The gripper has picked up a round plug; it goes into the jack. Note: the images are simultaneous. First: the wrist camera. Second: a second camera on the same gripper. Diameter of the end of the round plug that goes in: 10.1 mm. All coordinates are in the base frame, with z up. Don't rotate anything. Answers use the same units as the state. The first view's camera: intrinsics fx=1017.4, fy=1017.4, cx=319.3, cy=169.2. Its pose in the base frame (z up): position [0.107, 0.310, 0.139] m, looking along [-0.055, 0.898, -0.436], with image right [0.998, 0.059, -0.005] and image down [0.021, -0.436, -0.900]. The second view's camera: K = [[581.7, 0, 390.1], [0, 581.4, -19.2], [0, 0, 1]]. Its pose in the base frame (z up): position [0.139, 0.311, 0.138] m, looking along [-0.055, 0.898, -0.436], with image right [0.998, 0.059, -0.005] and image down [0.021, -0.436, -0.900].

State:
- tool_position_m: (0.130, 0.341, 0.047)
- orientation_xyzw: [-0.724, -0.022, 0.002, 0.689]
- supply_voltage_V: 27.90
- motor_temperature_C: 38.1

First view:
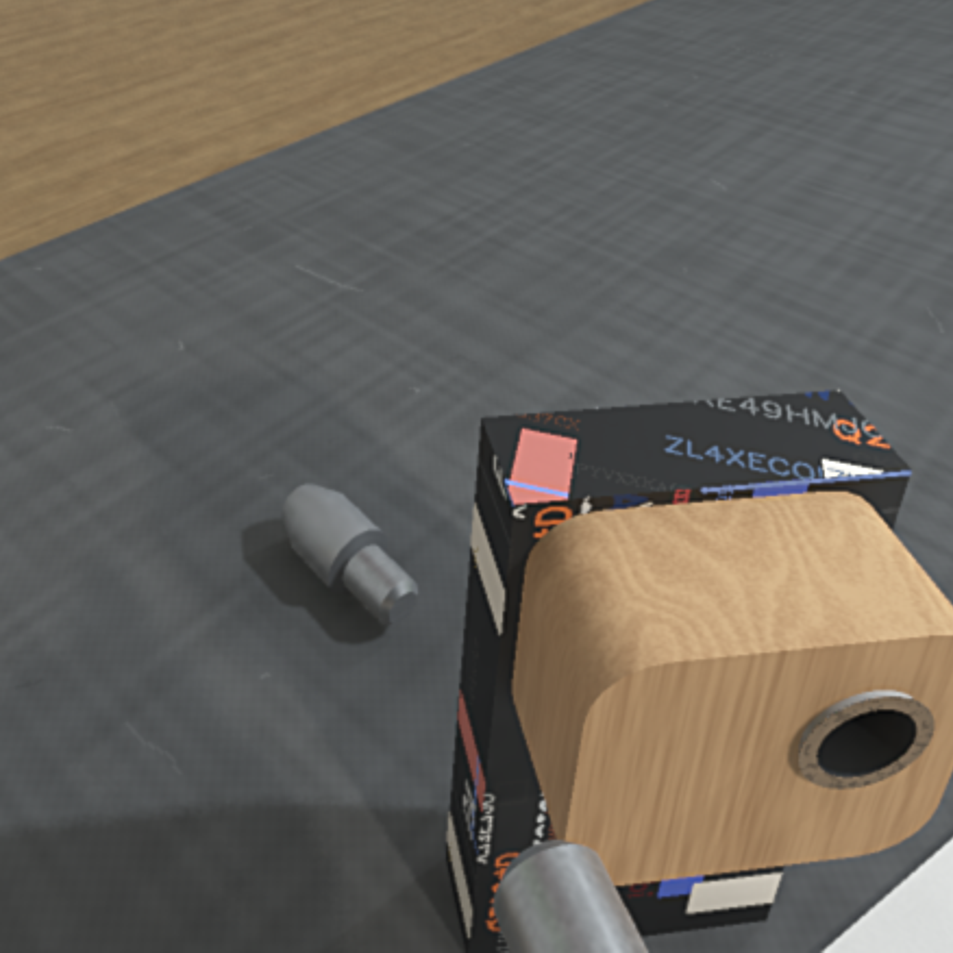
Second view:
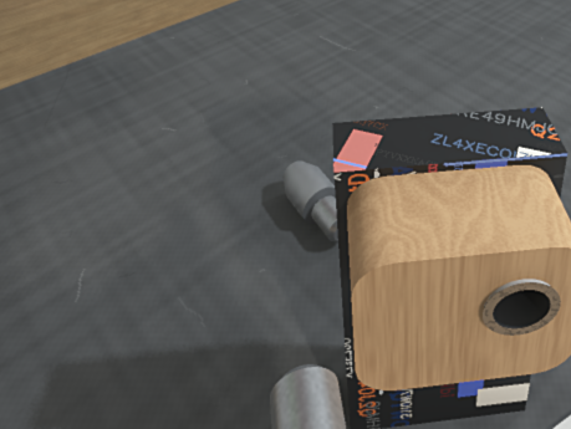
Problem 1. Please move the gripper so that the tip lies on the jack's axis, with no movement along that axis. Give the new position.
(0.167, 0.347, 0.042)

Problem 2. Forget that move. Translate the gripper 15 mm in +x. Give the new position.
(0.145, 0.341, 0.047)
